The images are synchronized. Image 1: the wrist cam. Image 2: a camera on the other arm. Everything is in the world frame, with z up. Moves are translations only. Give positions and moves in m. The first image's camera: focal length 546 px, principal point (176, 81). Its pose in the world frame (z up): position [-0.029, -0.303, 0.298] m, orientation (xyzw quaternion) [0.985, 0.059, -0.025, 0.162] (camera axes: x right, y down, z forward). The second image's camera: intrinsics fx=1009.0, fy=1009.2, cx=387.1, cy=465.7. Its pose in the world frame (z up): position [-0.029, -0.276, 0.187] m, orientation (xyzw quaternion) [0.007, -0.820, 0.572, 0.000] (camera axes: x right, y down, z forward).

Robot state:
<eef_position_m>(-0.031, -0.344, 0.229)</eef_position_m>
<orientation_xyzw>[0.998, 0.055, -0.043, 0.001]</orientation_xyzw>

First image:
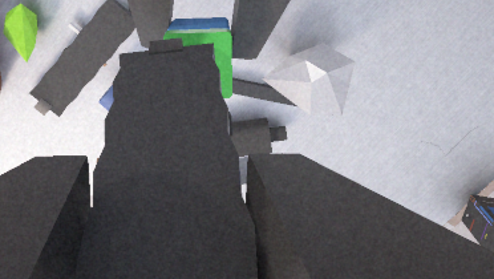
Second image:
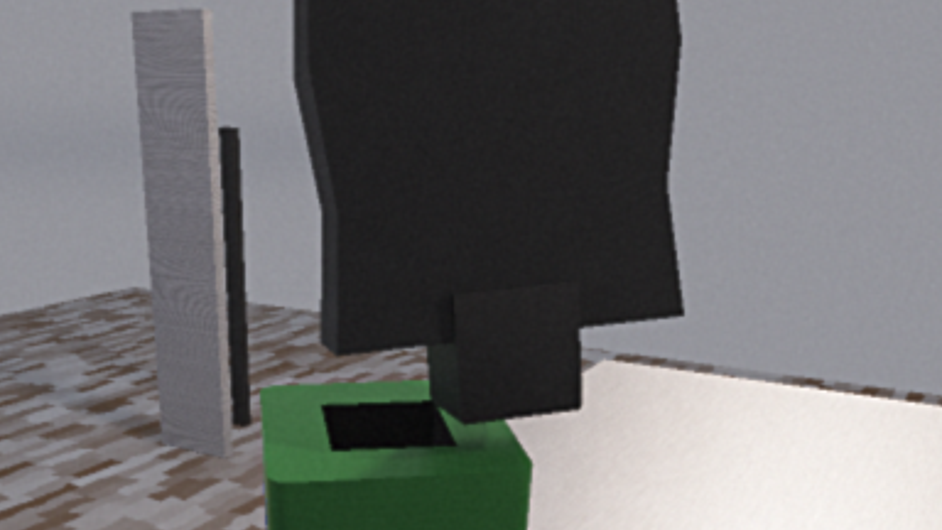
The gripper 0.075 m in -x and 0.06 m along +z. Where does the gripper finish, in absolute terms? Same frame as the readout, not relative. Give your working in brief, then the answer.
Now at (-0.031, -0.344, 0.229)
Move by (-0.075, 0.000, 0.060)
x: -0.031 - 0.075 = -0.106
y: -0.344 + 0.000 = -0.344
z: 0.229 + 0.060 = 0.289
So: (-0.106, -0.344, 0.289)
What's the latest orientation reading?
[0.998, 0.055, -0.043, 0.001]
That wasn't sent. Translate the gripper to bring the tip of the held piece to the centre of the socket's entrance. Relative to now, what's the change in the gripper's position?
(0.008, -0.003, -0.002)
